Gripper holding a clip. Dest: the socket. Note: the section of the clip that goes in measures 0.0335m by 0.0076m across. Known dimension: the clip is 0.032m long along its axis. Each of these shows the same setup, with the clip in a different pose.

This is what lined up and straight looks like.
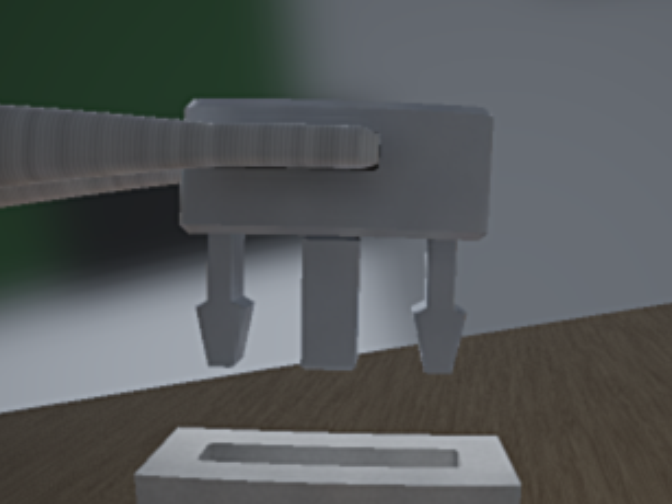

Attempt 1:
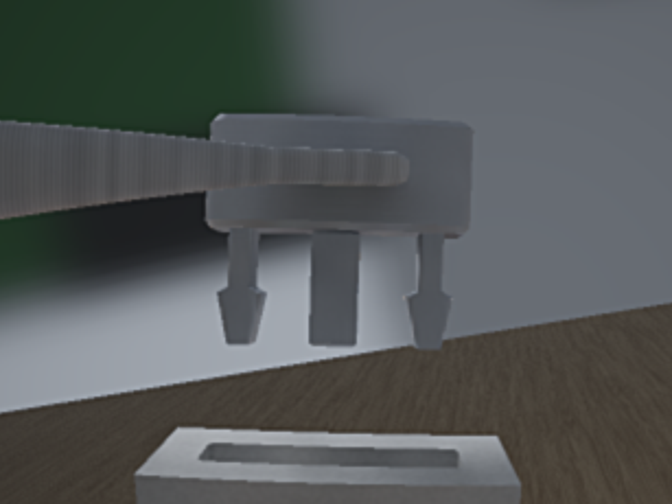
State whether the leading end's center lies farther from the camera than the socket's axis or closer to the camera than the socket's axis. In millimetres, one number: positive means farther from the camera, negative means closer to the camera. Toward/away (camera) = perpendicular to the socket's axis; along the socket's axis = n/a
+13.3
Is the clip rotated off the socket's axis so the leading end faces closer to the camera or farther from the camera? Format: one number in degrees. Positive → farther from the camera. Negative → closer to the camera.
-6
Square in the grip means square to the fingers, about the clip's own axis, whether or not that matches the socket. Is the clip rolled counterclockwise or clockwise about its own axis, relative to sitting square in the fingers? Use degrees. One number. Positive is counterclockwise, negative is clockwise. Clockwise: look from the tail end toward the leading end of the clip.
-19
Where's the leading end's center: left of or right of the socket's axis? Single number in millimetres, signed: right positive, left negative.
+0.4
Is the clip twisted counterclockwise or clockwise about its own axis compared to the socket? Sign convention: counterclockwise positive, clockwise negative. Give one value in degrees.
+2
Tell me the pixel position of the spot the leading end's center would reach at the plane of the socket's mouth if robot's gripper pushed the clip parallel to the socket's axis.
(333, 427)

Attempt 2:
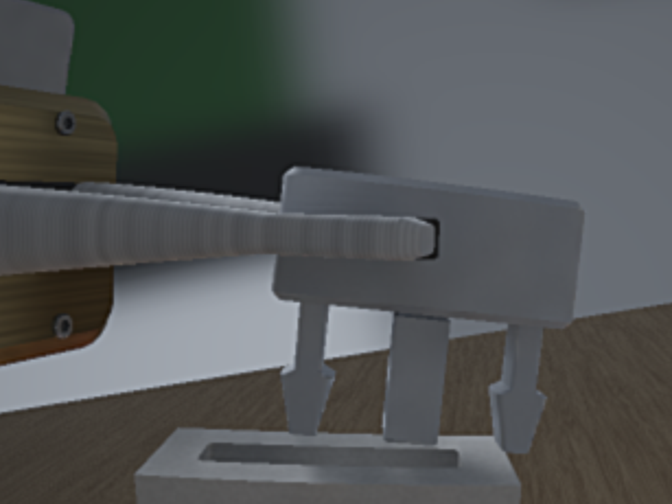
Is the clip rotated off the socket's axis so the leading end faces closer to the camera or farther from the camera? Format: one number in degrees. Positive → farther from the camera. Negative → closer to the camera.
-3
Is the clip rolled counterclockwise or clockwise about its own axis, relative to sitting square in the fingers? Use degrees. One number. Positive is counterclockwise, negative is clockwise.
+24
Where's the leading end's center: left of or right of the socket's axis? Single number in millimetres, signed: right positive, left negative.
+10.1
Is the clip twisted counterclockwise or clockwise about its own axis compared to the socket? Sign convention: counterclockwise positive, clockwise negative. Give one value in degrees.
+1
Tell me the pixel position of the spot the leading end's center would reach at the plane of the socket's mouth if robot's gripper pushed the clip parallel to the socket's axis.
(408, 457)

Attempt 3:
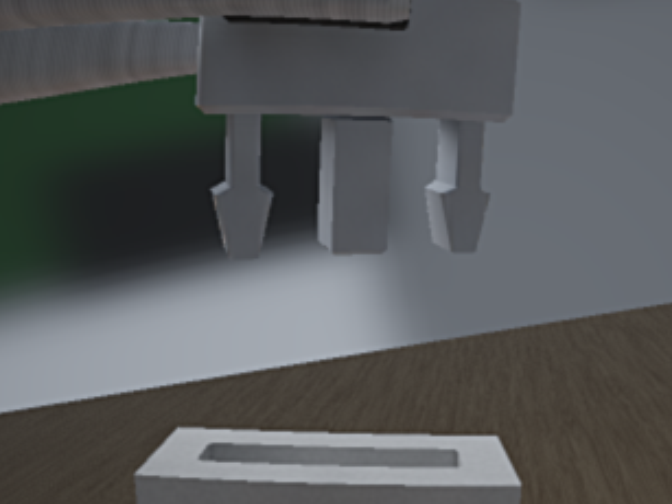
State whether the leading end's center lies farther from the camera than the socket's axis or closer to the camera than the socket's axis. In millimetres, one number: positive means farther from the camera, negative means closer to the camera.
-1.5
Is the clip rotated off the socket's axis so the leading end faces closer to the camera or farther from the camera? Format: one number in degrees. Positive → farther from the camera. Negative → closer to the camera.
+9
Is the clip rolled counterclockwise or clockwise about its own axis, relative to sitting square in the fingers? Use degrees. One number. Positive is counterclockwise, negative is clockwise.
+17
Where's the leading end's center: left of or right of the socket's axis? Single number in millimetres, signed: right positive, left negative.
+2.3
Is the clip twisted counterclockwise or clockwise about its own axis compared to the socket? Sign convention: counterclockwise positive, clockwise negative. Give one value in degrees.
+17
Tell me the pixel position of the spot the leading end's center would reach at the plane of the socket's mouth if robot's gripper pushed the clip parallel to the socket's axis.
(347, 459)

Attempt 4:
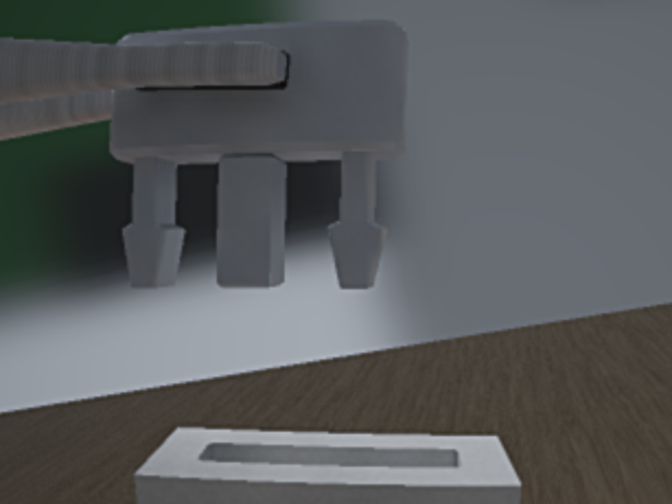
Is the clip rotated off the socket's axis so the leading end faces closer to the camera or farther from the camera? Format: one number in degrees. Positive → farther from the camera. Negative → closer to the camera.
-3
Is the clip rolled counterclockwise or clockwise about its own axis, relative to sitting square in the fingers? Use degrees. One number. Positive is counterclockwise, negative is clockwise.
-1
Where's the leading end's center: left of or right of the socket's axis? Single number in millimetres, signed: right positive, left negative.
-10.0
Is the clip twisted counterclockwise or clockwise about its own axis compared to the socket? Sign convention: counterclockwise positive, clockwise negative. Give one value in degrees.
-5
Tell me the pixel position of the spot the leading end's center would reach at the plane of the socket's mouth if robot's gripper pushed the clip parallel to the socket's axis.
(253, 453)

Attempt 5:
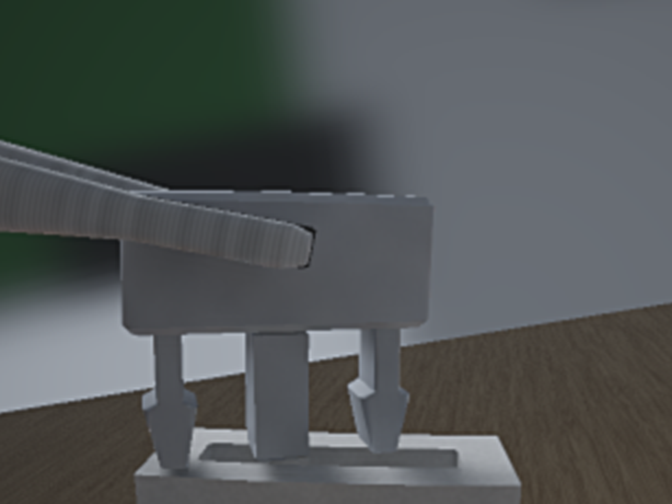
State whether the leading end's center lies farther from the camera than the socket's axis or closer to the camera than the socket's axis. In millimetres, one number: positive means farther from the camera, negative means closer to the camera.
-0.9
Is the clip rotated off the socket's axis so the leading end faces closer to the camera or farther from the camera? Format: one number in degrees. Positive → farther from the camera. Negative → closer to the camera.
+2
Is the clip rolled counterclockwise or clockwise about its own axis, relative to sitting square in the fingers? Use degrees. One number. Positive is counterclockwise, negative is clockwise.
+19
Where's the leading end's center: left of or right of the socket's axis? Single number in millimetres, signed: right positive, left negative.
-6.8
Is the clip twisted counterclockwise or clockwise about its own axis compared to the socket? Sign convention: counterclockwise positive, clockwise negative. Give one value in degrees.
+19
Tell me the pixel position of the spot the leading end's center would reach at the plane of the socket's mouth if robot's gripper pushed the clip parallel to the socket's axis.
(277, 458)
